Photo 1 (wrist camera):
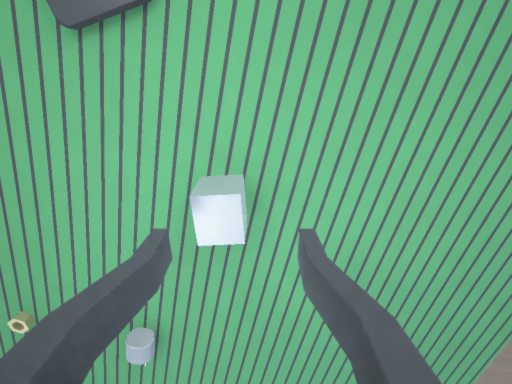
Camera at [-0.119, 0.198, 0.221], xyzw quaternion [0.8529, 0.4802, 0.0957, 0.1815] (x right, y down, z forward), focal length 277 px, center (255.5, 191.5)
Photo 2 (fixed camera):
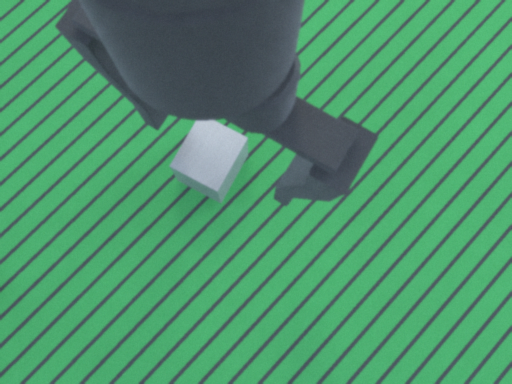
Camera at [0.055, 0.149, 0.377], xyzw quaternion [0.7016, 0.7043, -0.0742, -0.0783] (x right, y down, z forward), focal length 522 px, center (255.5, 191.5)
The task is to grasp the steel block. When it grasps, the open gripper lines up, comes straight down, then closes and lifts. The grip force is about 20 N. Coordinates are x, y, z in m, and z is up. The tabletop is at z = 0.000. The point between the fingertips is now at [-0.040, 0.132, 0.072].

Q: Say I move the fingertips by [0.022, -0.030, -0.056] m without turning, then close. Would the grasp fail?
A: Yes

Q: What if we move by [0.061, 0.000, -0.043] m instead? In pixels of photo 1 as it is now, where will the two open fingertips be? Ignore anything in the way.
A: [229, 266] and [325, 266]

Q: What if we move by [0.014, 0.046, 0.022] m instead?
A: [239, 250] and [389, 250]

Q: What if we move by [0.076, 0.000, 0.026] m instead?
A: [231, 352] and [358, 352]

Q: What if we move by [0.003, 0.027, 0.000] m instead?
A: [206, 229] and [338, 229]

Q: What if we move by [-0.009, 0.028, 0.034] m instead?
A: [182, 246] and [348, 246]

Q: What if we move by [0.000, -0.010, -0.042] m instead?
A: [176, 218] and [280, 218]

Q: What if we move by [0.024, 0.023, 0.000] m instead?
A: [220, 256] and [346, 256]

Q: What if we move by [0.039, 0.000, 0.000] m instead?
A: [205, 285] and [325, 285]
